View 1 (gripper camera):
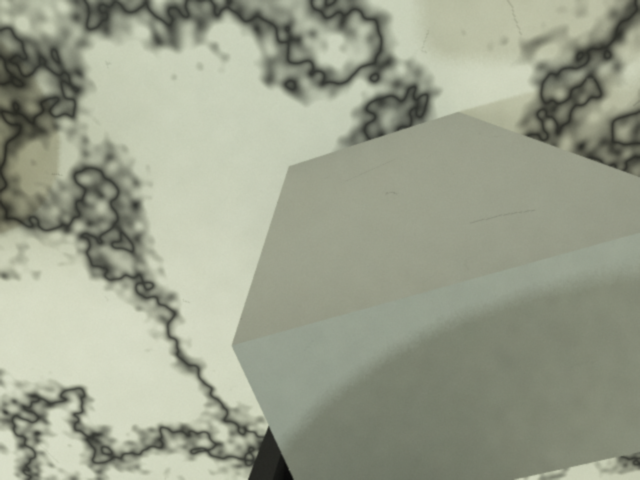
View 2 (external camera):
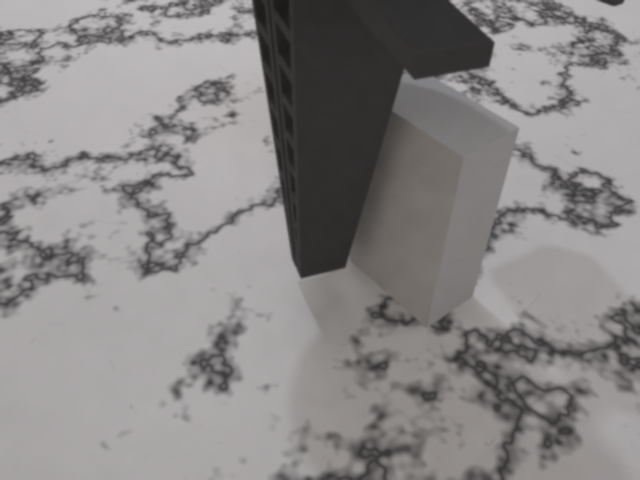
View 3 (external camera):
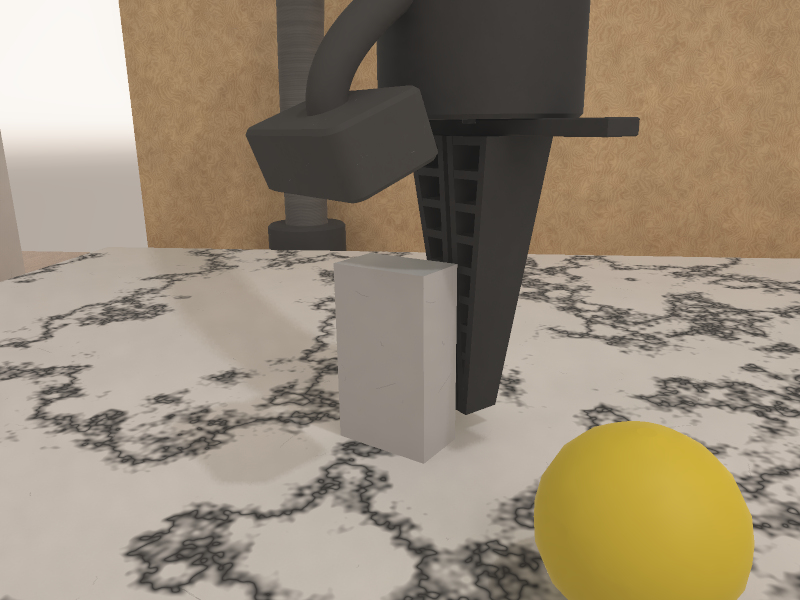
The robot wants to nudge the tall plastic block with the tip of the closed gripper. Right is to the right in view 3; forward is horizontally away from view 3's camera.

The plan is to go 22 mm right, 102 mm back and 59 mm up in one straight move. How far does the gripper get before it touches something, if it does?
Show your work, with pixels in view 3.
Path of the gripper's tip: (472, 405) to (600, 365)
Height above the table: 9 mm to 68 mm
After 6 mm, a finger hits the tall plastic block at (457, 273).
Answer: About 6 mm
